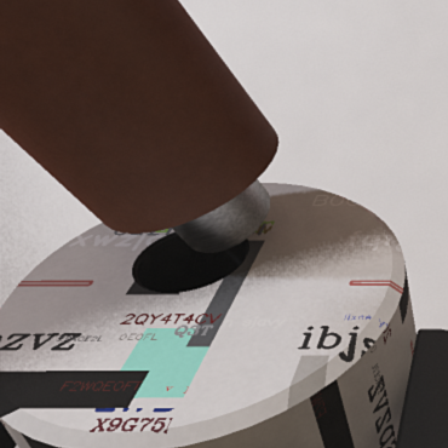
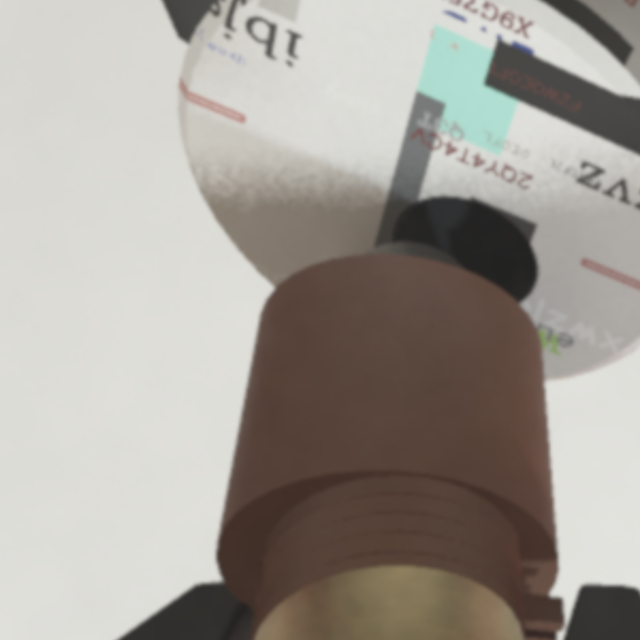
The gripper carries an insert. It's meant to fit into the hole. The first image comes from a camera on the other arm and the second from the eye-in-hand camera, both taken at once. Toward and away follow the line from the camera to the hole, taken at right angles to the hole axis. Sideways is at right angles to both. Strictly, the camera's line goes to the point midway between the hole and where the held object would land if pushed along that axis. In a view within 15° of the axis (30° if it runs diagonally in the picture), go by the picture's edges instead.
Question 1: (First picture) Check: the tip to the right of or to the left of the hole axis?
right
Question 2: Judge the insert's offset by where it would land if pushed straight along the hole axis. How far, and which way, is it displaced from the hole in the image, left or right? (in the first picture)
6.5 mm right
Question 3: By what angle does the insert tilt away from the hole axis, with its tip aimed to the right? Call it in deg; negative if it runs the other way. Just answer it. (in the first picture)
19
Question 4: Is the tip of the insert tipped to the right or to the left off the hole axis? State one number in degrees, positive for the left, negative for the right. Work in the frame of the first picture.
-19
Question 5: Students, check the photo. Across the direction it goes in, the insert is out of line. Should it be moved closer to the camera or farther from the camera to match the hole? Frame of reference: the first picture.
Closer
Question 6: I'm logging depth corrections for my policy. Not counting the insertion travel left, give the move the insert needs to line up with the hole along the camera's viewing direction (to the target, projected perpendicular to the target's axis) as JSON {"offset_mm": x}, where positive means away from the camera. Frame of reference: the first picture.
{"offset_mm": -3.1}
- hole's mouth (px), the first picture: (191, 257)
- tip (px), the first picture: (231, 220)
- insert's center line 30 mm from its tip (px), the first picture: (82, 54)
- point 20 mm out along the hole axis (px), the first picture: (145, 134)
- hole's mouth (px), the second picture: (466, 256)
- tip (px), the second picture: (409, 290)
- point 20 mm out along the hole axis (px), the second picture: (397, 374)
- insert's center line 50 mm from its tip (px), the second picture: (393, 627)
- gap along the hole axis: 2.2 mm
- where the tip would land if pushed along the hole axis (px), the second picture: (416, 278)
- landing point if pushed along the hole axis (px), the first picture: (235, 232)
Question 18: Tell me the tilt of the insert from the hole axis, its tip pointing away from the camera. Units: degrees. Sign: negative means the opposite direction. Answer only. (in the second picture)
13
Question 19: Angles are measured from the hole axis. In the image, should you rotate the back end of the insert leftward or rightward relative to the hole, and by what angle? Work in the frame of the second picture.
Leftward, 14°
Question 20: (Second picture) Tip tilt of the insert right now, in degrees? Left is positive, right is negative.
+14°
